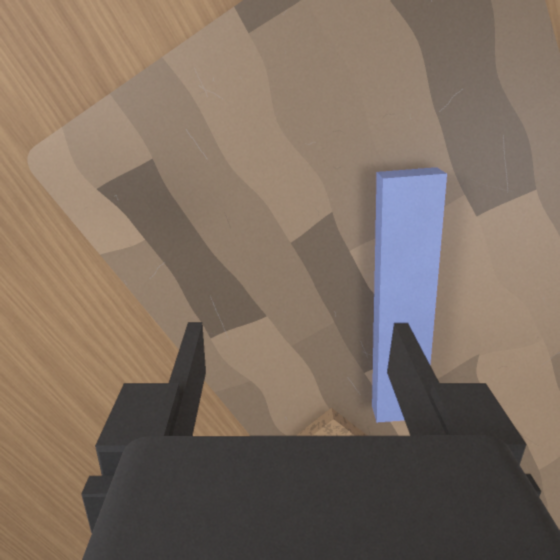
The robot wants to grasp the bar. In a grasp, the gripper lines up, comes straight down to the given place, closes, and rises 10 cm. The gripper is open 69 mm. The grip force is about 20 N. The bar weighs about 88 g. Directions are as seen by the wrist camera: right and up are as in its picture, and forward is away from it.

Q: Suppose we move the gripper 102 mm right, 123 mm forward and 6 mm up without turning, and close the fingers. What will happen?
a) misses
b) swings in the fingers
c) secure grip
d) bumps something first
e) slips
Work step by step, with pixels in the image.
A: Open fingertips: (395, 308) and (501, 308)
Their height above the table: 7 mm
Way in: a finger hits the bar at (393, 301).
Answer: d

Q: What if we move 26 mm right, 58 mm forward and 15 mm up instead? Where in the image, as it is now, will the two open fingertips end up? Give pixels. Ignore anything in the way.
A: (275, 300) and (412, 300)

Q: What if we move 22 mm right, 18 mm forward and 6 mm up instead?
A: (265, 326) and (431, 326)

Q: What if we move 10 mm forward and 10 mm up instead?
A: (209, 318) and (383, 318)

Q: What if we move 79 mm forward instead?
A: (228, 325) and (354, 325)

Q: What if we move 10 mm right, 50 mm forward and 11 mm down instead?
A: (242, 353) and (384, 353)

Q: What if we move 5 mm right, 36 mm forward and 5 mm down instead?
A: (228, 345) and (380, 346)

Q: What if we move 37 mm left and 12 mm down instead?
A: (103, 378) and (289, 378)
